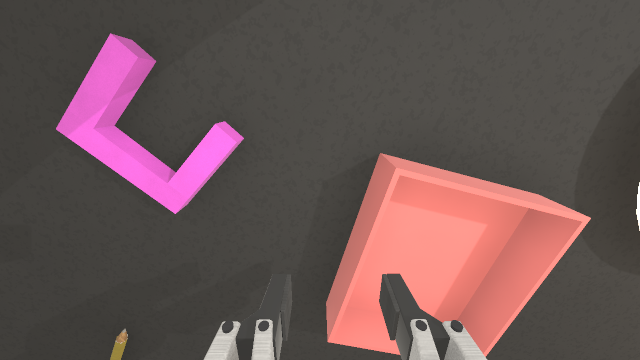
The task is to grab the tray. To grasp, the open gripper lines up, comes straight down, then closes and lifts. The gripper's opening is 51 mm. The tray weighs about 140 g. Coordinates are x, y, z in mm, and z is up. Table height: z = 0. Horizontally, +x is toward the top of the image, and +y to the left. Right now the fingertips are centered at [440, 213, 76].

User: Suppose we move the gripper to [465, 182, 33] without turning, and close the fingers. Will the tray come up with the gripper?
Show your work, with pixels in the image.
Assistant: Open fingertips: [340, 212] and [411, 212]
Their height above the table: 33 mm
Way in: clear.
The fingers overlap it by 8 mm from their tips.
Width at the pads: 8 mm
Once gripped, the pads press on it head-on.
Weight: about 140 g
Center of mass: [428, 263], 84 mm horizontally from the middle of where it's gripped
The pads can hold that.
Answer: Yes
